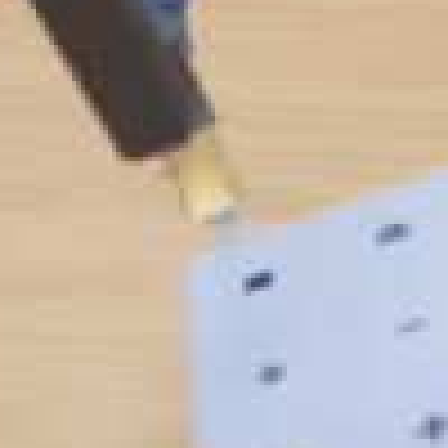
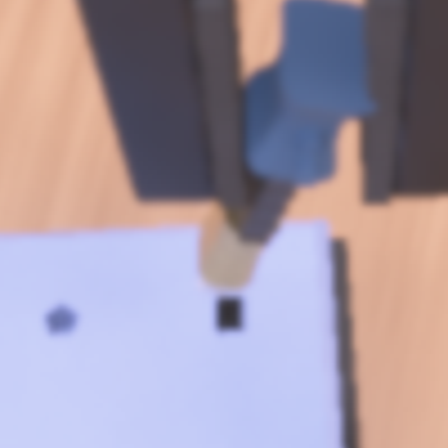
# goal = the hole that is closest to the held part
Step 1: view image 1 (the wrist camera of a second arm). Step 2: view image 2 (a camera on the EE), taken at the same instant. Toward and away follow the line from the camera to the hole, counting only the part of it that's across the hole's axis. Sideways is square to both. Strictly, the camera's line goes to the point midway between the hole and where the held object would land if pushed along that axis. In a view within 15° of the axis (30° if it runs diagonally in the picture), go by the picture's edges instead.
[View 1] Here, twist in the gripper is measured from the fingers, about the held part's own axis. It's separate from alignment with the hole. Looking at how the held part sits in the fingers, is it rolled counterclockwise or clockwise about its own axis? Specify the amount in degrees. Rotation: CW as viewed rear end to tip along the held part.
Unclear from this view: somewhere between 23° clockwise and 8° counterclockwise. I'd look again from closer, or from another side.
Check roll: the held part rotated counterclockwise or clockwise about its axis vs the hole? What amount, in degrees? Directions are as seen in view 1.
Can't tell exactly from this view: somewhere between 16° clockwise and 15° counterclockwise. I'd look again from closer, or from another side.
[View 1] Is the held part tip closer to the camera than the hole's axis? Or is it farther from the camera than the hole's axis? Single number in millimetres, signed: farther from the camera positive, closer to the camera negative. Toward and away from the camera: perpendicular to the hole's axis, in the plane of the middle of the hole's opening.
-1
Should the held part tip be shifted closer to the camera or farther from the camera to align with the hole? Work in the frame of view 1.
farther
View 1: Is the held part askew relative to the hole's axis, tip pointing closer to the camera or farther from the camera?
closer
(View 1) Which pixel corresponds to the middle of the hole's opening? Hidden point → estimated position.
(258, 281)
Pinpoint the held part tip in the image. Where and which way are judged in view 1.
(233, 240)
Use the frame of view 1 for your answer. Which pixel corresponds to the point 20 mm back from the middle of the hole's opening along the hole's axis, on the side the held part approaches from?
(198, 165)
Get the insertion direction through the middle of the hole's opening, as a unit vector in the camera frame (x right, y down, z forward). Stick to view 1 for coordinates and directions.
[0.33, 0.62, 0.71]
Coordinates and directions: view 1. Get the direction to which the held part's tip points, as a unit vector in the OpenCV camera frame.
[0.37, 0.80, 0.48]
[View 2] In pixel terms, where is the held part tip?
(212, 277)
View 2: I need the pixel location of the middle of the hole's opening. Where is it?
(229, 314)
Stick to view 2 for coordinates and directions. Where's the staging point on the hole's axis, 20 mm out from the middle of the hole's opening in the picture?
(217, 221)
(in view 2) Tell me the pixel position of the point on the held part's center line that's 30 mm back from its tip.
(302, 104)
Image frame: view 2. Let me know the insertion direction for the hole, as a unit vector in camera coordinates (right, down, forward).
[0.01, 0.50, 0.86]
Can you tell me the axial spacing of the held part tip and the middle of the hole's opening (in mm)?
8 mm
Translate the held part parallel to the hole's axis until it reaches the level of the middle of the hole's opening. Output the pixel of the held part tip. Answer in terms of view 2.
(218, 313)
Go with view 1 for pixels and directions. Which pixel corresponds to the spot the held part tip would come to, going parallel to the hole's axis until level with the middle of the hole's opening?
(258, 288)
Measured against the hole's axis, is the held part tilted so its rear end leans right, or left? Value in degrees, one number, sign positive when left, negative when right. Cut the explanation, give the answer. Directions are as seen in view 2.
-17
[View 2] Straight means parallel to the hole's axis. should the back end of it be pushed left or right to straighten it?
left
